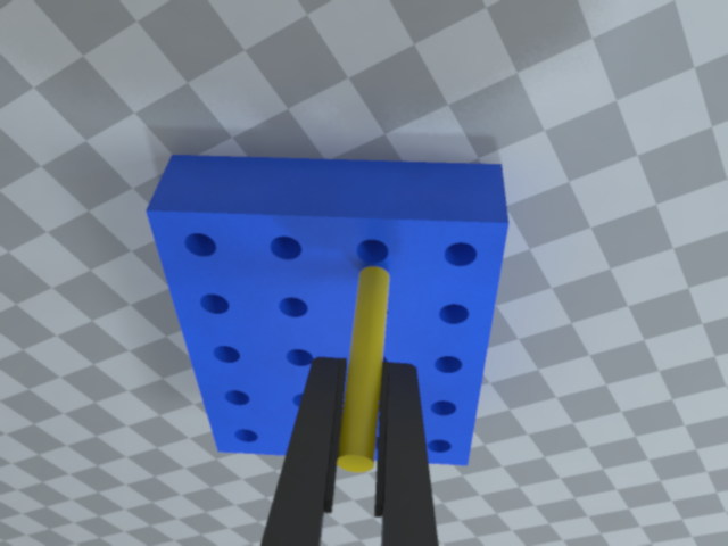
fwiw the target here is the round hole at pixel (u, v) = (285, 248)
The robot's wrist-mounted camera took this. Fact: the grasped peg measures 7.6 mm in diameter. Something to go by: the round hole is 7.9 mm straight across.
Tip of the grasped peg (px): (374, 276)
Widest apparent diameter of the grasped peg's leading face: 31 px
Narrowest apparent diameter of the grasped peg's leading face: 20 px
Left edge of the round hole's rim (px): (269, 245)
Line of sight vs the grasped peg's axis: 49°
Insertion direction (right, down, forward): [0.07, -0.70, 0.71]
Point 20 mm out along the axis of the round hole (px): (272, 307)
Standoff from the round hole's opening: 2.3 mm
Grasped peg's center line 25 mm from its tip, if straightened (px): (367, 355)
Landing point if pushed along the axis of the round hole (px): (374, 270)
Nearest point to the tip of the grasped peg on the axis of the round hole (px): (284, 254)
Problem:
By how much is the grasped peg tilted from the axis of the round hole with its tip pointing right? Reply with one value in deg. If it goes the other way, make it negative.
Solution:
0
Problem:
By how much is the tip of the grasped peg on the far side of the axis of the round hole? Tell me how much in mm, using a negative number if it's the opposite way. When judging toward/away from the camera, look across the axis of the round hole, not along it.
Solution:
2.9
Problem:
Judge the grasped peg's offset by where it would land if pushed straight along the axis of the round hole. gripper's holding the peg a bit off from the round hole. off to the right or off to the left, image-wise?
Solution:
to the right
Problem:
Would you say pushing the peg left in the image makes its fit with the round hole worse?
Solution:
No
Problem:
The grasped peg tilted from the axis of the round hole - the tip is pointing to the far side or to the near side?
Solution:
Near side
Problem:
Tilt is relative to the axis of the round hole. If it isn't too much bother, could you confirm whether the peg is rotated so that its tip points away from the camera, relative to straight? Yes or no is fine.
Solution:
No
